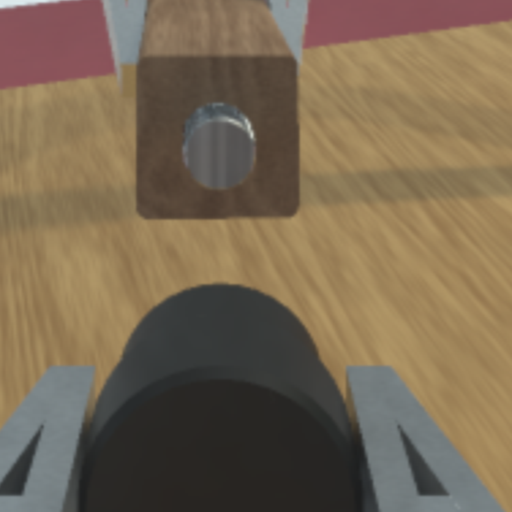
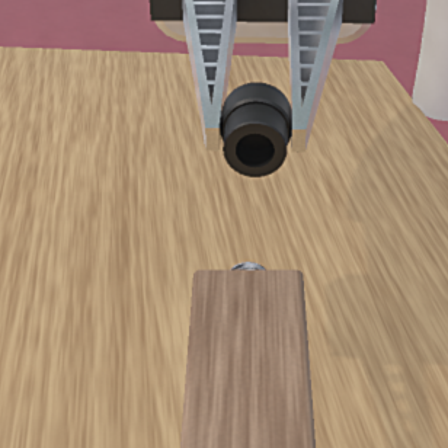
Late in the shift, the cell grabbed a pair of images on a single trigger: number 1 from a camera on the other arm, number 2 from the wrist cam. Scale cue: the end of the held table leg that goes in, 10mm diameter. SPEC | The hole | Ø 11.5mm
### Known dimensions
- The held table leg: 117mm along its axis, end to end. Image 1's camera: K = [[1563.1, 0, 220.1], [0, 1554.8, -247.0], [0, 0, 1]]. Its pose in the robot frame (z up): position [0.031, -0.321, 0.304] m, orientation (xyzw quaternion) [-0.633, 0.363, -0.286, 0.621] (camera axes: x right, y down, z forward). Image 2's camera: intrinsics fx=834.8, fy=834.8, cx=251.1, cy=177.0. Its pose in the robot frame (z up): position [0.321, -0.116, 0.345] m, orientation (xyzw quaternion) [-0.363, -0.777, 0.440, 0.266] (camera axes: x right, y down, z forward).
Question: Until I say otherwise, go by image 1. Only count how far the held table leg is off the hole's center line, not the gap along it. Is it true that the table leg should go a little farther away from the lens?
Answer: Yes

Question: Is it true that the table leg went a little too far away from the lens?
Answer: No

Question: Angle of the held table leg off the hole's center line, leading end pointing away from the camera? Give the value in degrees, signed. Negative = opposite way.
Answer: -2

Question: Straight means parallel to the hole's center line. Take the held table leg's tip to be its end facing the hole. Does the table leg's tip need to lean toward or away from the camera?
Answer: It needs to lean away from the camera.

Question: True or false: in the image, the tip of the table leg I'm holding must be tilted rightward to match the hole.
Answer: False

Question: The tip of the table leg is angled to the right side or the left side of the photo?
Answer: It is angled to the right side.
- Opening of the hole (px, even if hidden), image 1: [220, 384]
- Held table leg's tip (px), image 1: [219, 154]
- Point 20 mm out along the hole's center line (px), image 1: [220, 306]
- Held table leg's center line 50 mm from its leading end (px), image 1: [210, 85]
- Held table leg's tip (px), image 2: [248, 278]
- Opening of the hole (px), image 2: [255, 150]
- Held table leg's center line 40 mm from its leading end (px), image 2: [248, 421]
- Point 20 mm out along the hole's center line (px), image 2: [253, 187]
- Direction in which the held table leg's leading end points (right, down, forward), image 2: [0.00, -0.55, 0.83]
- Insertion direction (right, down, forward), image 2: [0.03, -0.53, 0.85]
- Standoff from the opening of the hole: 64.2 mm
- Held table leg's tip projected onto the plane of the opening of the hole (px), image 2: [255, 137]
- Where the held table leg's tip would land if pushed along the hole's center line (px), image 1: [219, 335]
